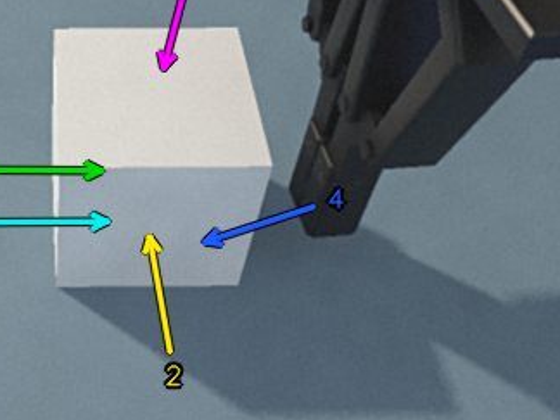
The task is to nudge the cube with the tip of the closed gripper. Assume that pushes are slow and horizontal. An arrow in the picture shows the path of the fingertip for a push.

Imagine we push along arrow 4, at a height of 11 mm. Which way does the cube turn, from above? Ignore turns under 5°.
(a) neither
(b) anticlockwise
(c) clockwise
c
